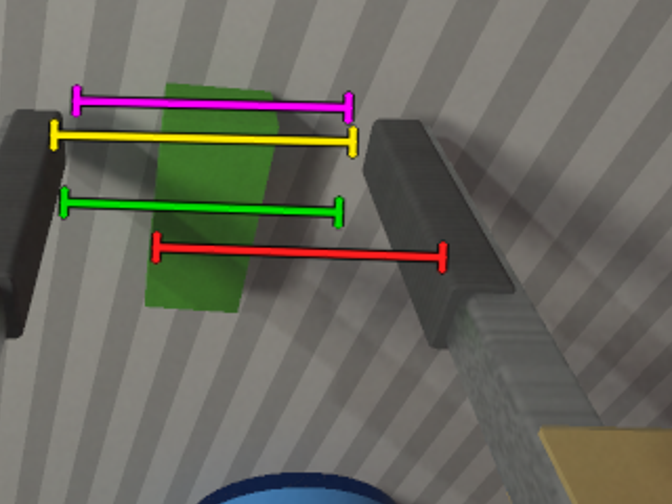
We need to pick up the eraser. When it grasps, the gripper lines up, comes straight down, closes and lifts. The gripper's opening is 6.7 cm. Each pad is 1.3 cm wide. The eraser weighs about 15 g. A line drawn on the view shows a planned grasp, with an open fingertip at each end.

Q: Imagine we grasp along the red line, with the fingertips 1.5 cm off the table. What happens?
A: The fingers miss it, and close on air.
